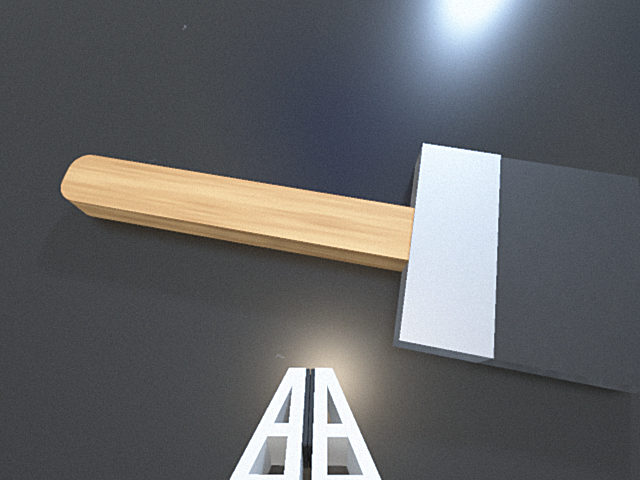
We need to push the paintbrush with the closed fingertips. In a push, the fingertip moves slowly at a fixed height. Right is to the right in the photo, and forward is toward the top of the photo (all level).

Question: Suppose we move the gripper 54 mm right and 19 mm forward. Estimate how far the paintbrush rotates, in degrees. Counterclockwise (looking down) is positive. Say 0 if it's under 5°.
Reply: 9

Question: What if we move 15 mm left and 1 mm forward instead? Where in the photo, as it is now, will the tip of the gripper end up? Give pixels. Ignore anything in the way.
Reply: [258, 376]

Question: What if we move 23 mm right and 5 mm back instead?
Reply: [391, 397]
